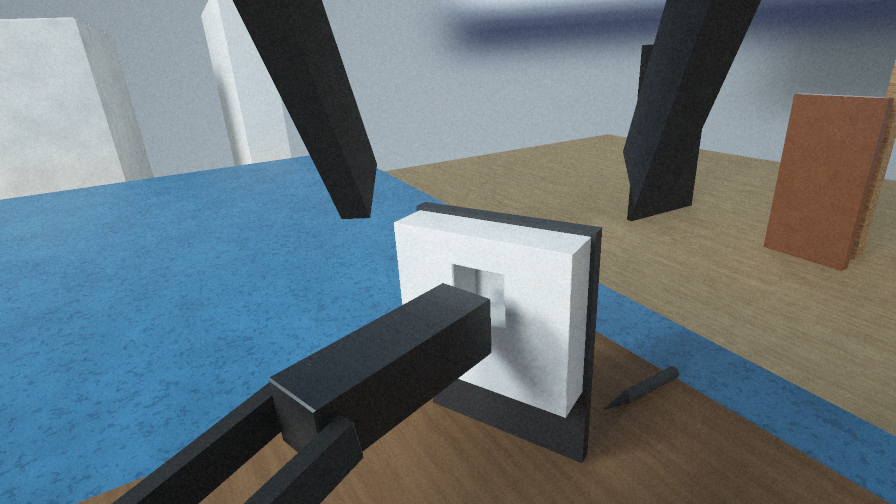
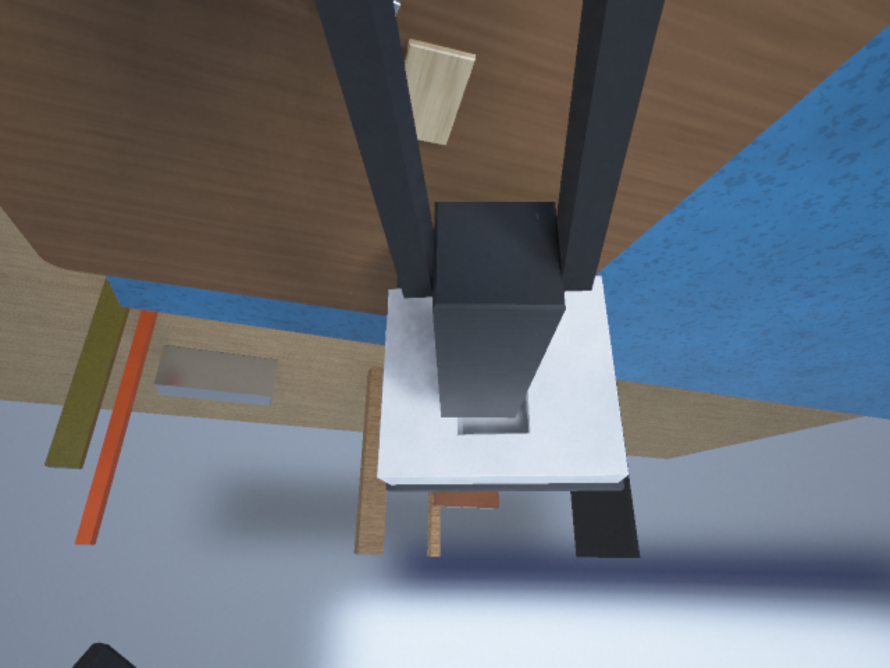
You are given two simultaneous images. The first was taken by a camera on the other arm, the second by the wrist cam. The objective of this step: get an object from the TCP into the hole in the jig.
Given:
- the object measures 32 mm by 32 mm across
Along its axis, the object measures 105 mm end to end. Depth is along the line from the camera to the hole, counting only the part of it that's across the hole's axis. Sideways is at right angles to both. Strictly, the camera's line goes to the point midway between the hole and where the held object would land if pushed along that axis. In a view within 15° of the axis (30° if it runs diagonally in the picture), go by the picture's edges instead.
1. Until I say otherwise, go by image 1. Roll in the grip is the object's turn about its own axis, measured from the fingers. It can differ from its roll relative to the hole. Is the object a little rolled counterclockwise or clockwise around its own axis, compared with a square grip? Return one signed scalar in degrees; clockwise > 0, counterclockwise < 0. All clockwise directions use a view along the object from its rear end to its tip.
-0.1

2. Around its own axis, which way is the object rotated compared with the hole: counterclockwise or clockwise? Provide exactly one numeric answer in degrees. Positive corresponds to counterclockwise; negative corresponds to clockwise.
0.0

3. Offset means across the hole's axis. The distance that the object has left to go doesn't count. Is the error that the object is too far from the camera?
No

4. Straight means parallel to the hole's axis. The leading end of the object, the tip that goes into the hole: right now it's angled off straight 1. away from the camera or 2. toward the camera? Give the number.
2

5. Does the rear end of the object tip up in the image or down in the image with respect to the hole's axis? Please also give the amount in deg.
up, 5.4°

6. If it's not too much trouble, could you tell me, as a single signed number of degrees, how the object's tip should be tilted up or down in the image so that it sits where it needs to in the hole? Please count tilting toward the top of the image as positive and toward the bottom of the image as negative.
+5.4°
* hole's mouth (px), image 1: (478, 296)
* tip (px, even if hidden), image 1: (467, 316)
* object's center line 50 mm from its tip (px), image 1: (400, 360)
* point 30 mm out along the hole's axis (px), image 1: (449, 320)
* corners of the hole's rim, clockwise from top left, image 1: (452, 264), (503, 275), (504, 328), (455, 314)
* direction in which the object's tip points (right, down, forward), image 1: [0.66, -0.32, 0.68]
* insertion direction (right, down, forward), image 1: [0.56, -0.35, 0.75]
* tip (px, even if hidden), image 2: (477, 382)
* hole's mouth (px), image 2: (491, 398)
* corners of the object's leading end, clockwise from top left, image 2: (443, 351), (509, 351), (512, 416), (442, 416)
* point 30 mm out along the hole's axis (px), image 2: (487, 378)
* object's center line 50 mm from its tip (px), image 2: (484, 338)
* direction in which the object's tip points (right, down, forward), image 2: [0.01, 0.40, 0.91]
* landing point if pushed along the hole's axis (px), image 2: (480, 395)
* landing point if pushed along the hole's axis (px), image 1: (486, 301)

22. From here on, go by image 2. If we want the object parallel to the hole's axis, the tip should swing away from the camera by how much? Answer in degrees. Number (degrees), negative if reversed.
-1.5

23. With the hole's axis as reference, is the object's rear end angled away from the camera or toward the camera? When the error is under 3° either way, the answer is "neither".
neither
